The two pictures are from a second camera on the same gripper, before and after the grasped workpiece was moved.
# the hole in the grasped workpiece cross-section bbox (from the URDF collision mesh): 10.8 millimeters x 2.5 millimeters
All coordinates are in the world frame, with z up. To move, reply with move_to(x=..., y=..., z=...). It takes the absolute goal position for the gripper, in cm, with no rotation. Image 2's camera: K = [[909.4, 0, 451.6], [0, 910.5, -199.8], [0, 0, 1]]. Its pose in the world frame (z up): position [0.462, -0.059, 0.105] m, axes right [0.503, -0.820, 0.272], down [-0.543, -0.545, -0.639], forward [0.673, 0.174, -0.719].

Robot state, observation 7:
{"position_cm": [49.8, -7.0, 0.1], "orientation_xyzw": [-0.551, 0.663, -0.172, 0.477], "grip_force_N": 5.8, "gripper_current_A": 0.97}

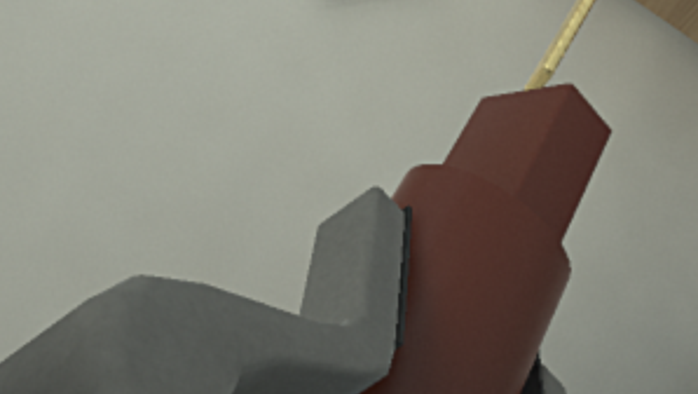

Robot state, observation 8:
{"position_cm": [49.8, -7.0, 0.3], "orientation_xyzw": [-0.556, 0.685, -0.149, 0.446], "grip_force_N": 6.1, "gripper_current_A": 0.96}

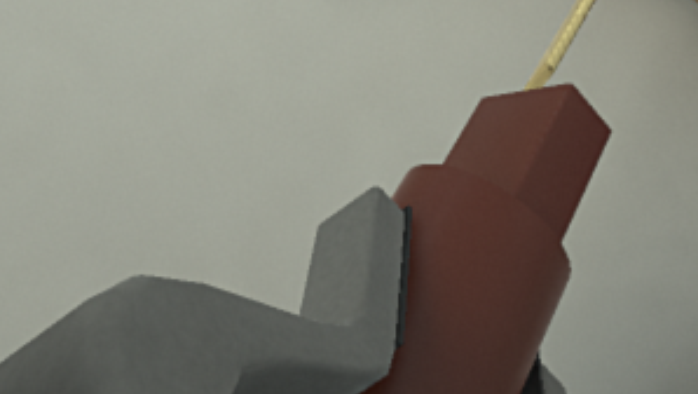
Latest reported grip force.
6.1 N

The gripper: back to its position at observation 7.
move_to(x=49.8, y=-7.0, z=0.1)

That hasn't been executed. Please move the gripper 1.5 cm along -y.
move_to(x=49.8, y=-8.5, z=0.3)
